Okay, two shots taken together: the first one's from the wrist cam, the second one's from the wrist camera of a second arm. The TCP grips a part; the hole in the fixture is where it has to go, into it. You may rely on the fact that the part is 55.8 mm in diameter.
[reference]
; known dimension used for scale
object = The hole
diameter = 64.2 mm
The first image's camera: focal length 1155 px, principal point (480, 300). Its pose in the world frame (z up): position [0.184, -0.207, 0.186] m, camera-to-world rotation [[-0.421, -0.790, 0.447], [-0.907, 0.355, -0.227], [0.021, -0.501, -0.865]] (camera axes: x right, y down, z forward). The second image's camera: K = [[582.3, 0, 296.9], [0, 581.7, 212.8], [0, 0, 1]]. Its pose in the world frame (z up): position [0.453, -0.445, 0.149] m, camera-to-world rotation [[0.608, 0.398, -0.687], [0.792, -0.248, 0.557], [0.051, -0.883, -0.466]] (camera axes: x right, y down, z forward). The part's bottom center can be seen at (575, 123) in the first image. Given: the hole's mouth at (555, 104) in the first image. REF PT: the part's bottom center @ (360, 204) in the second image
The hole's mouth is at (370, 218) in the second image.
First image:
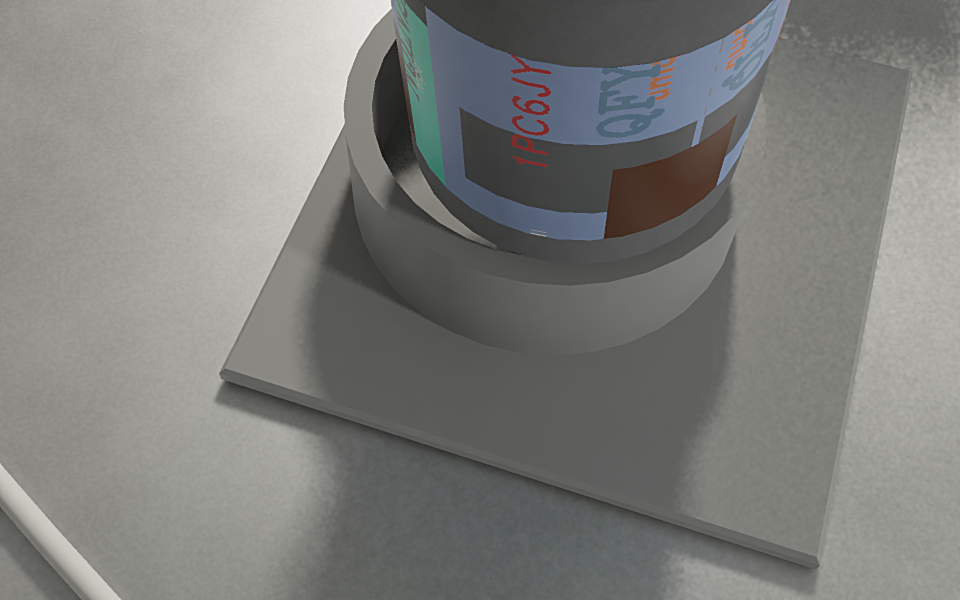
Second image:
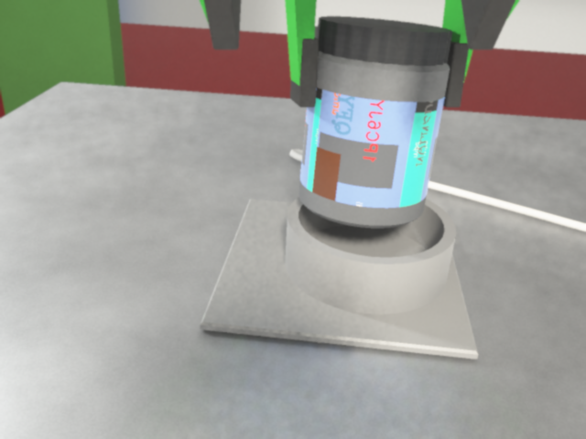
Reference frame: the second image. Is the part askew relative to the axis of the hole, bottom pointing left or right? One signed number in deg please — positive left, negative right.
+1

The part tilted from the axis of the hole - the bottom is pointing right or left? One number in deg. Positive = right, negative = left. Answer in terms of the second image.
-1

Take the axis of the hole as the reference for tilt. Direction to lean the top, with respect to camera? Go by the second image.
Toward the camera.

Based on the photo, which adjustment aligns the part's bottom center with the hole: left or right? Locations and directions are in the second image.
Right

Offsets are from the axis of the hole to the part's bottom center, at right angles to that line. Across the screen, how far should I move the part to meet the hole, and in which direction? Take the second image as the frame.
5.4 mm to the right

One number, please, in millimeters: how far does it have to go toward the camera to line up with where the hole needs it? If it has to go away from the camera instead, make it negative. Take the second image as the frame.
+5.5 mm
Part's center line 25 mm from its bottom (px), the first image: (583, 28)
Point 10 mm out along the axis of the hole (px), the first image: (559, 65)
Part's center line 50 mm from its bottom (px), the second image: (375, 92)
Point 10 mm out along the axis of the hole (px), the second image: (373, 198)
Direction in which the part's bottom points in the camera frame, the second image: [-0.09, 0.92, 0.38]
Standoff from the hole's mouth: 3.8 mm
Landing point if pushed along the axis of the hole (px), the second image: (359, 211)
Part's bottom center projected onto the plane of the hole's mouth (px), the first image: (573, 136)
